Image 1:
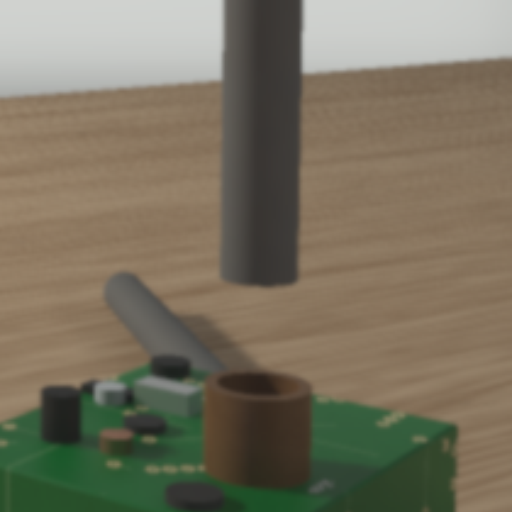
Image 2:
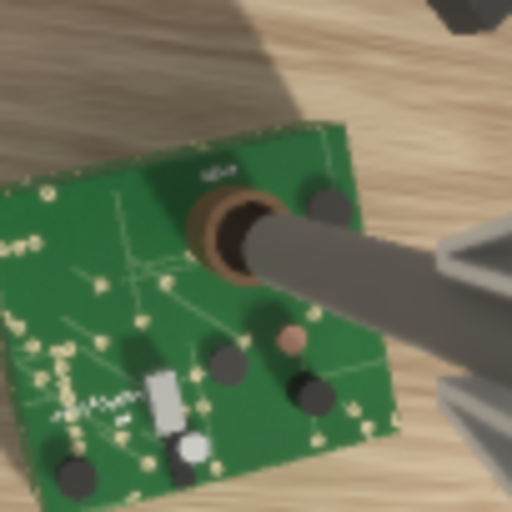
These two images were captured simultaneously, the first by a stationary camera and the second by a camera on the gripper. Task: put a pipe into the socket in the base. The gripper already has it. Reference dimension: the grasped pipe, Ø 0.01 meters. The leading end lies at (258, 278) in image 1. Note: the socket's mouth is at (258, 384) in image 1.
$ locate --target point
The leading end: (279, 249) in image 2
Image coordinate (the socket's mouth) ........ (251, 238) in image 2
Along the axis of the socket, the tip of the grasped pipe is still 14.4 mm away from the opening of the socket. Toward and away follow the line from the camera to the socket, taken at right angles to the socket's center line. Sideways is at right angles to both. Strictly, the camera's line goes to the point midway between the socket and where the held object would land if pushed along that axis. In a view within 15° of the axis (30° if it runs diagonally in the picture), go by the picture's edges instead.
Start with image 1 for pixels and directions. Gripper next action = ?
It's lined up and straight, so guide it straight in.
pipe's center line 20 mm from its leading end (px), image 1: (261, 129)
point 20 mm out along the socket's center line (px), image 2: (291, 252)
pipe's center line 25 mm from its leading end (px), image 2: (338, 270)
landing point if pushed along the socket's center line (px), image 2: (251, 239)
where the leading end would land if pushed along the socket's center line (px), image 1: (257, 383)
